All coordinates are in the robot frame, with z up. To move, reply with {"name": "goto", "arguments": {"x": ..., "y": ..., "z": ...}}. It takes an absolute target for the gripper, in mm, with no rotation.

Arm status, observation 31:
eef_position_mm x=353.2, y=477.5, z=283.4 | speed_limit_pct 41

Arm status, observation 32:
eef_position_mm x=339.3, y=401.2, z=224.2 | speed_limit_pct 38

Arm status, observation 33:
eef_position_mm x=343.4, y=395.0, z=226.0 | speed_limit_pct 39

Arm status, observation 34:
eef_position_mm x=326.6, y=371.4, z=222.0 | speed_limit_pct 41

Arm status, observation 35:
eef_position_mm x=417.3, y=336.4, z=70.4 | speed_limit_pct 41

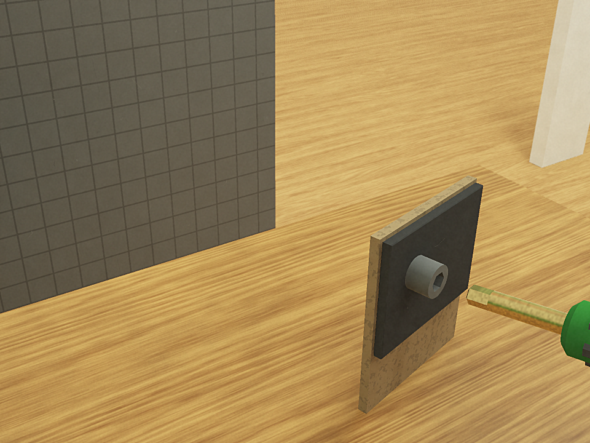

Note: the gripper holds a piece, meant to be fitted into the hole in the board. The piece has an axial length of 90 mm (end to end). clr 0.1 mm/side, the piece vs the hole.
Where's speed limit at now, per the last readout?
41%
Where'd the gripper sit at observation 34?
x=326.6, y=371.4, z=222.0
